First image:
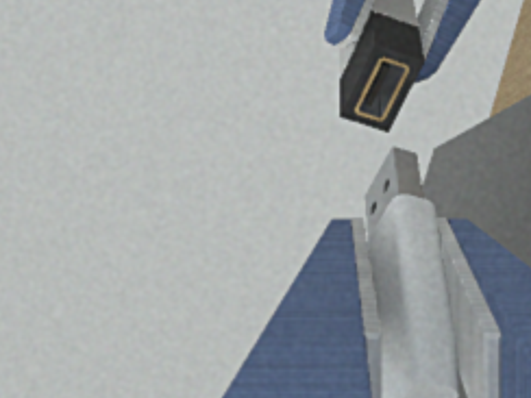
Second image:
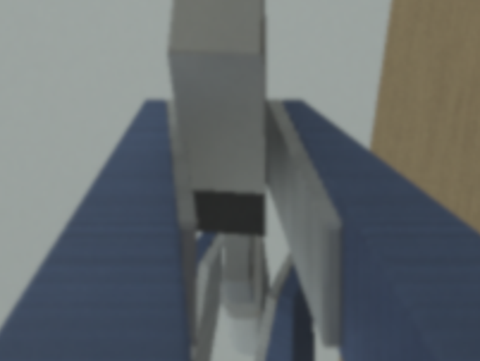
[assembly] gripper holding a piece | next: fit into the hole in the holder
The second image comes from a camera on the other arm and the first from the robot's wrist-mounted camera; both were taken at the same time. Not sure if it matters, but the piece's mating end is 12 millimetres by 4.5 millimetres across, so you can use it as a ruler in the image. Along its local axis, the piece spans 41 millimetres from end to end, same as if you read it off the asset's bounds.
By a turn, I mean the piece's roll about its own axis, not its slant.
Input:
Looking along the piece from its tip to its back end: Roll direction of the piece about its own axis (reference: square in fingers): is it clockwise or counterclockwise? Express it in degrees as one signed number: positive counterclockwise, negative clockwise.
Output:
21

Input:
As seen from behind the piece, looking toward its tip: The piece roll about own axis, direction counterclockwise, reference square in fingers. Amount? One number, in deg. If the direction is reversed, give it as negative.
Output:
-21

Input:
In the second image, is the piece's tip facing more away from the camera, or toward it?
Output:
Toward
